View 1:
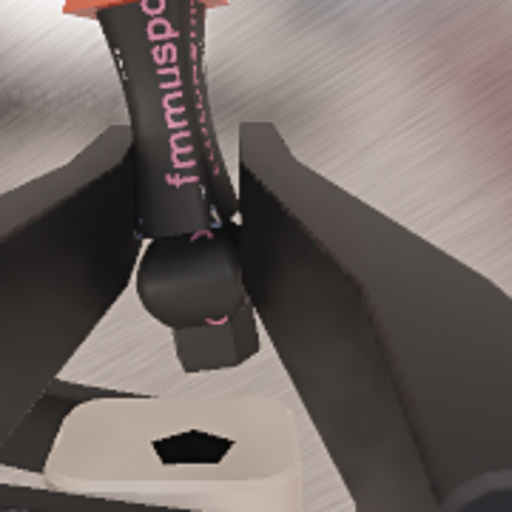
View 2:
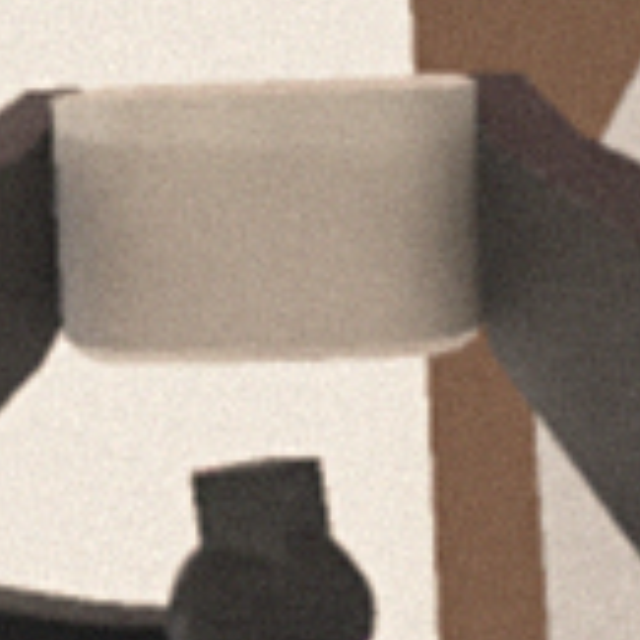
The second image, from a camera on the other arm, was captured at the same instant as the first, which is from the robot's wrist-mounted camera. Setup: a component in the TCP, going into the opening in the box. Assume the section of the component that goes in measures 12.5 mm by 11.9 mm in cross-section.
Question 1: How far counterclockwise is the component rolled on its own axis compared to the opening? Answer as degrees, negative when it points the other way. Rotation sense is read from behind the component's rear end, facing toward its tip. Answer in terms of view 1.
-7

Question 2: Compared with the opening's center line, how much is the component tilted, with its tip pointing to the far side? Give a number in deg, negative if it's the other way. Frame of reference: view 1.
-7

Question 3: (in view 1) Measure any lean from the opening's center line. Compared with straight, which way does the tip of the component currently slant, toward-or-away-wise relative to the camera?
Toward the camera

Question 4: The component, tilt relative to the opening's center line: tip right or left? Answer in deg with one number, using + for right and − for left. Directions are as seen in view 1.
8

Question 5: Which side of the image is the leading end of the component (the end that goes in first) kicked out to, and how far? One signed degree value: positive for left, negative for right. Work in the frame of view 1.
-8°
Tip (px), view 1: [217, 360]
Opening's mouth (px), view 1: [192, 447]
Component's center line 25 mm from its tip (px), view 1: [185, 191]
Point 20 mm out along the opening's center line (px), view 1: [186, 322]
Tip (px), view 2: [248, 465]
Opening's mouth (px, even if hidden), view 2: [231, 319]
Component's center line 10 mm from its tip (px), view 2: [264, 575]
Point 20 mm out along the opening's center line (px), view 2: [242, 544]
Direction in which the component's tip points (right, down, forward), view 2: [-0.14, -0.98, 0.16]
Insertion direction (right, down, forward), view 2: [-0.04, -1.00, 0.00]
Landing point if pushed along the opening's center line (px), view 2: [241, 311]
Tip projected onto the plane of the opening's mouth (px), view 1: [220, 446]
